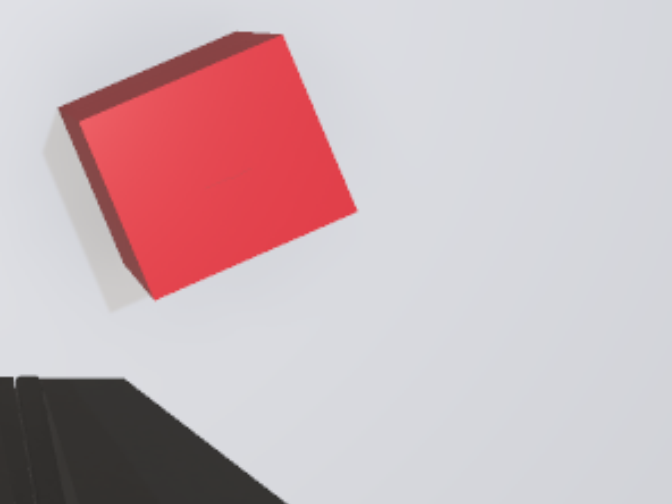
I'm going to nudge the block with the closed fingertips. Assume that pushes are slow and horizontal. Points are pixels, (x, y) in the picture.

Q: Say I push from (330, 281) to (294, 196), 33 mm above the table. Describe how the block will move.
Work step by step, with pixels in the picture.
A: In the picture, it goes mostly up.
The center of mass is at (198, 156). Projected to the push's height, it's at (214, 164).
The push's line passes right of the center of mass.
Pushing up, right of the center of mass, turns it counterclockwise.
Answer: It slides, and turns counterclockwise by about 15° (seen from above).
